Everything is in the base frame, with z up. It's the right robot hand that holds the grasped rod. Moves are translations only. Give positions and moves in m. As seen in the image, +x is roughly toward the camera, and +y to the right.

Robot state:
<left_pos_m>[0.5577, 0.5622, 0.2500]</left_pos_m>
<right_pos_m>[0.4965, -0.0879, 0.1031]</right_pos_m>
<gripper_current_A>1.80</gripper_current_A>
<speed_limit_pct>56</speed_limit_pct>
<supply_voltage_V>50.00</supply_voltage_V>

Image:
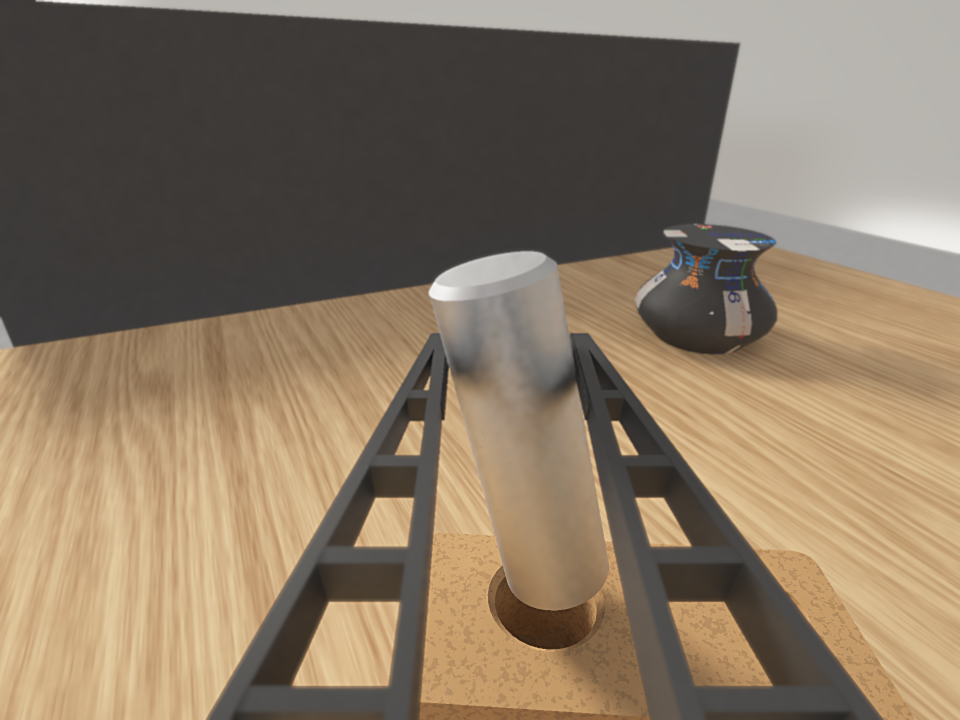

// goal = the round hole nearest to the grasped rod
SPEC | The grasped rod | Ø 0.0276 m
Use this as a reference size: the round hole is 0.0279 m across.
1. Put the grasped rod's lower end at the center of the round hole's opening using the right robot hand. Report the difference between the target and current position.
[0.0015, -0.0028, -0.0079]
